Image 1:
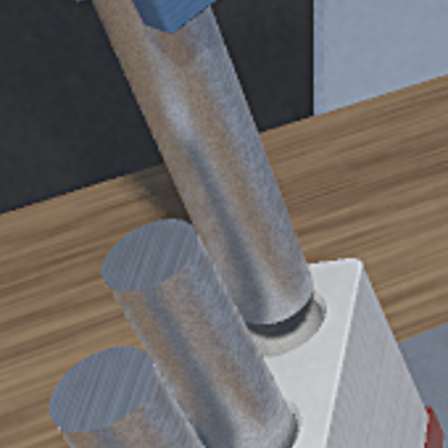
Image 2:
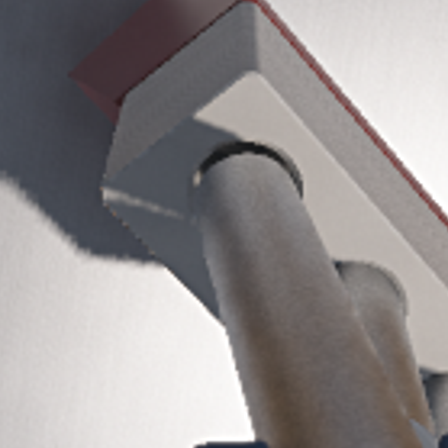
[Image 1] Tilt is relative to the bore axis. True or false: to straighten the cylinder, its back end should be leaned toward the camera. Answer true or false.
false

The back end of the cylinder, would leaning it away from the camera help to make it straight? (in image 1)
Yes

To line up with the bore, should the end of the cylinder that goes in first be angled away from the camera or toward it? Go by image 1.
toward

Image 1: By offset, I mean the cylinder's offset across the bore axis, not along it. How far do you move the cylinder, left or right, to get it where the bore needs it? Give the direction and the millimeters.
1 mm left

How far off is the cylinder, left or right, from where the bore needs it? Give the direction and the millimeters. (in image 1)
1 mm right

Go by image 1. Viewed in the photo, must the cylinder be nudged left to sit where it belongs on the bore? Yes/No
Yes

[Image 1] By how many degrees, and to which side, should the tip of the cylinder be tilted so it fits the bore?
3° to the right

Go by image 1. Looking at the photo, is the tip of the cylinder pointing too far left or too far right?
It's pointing too far left.
